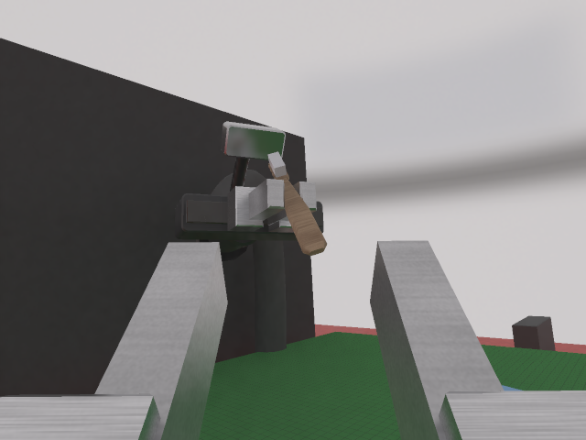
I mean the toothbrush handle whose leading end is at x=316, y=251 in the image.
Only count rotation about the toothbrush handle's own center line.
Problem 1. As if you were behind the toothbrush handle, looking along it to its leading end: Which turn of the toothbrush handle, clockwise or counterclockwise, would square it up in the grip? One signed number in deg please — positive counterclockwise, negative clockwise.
24

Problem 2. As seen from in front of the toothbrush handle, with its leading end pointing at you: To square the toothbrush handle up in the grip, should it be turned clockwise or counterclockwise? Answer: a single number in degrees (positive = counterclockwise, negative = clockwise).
-24

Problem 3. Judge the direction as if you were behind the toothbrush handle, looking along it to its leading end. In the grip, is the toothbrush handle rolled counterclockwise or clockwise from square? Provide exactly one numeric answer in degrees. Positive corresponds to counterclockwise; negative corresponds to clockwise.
-24
